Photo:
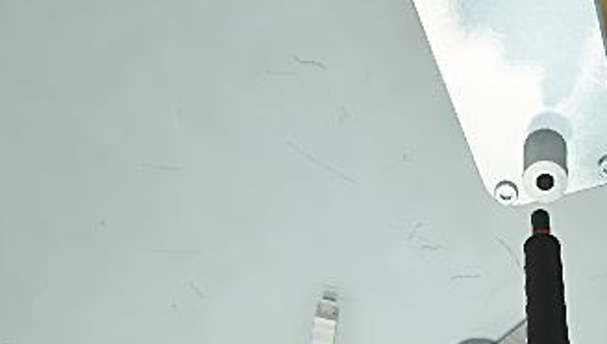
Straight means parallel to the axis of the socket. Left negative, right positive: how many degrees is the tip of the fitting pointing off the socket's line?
-2.2°
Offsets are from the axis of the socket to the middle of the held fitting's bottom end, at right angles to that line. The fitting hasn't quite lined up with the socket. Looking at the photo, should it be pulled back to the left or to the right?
It should be pulled back to the right.
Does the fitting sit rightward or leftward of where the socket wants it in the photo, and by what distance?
Leftward, 1.1 mm
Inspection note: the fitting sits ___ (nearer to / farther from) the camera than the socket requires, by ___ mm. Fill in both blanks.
Nearer to, 2.3 mm
